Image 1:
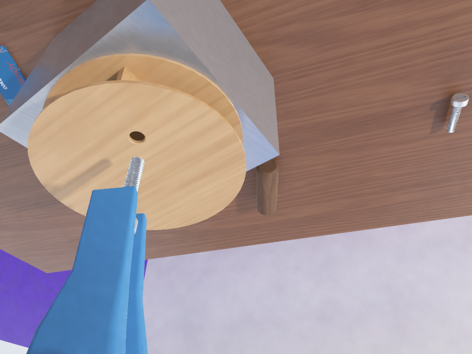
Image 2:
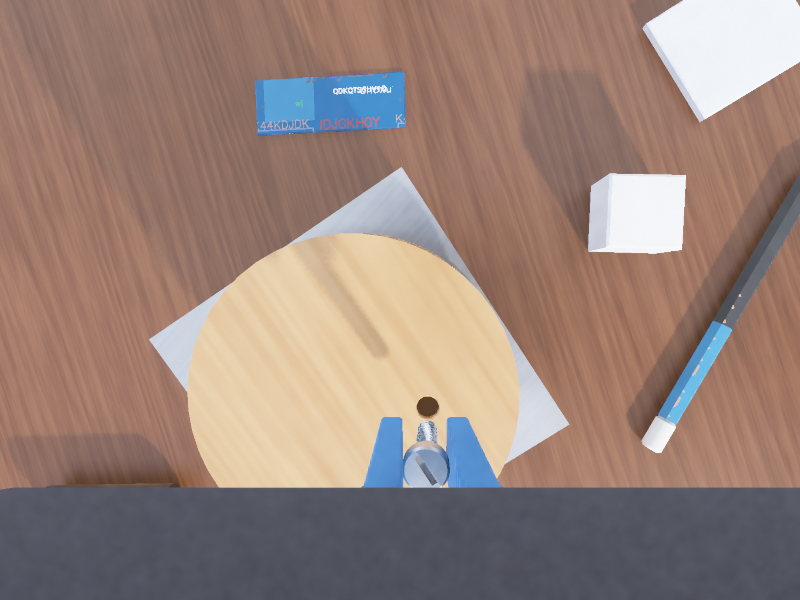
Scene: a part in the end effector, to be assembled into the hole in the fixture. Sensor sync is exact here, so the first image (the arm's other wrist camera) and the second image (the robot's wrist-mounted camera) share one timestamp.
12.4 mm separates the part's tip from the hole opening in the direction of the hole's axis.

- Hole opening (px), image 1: (136, 137)
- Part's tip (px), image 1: (137, 160)
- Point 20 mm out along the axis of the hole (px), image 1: (129, 176)
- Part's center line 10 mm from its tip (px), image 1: (132, 182)
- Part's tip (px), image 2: (427, 429)
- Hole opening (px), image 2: (427, 407)
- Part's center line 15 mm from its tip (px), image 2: (426, 448)
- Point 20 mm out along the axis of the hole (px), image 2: (429, 433)
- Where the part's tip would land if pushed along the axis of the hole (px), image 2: (426, 413)
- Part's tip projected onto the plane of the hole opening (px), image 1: (141, 138)
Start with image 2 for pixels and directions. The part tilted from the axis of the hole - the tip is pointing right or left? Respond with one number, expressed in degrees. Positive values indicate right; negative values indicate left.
2
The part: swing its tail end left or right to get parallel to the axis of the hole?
Right
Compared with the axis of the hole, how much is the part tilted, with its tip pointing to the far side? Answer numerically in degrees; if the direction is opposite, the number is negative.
4
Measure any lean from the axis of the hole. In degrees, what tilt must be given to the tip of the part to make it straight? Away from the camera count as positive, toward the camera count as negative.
-4°
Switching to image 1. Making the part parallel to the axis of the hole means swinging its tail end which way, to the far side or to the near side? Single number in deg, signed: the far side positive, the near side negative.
-3
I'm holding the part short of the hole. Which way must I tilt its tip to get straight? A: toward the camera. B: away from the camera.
B
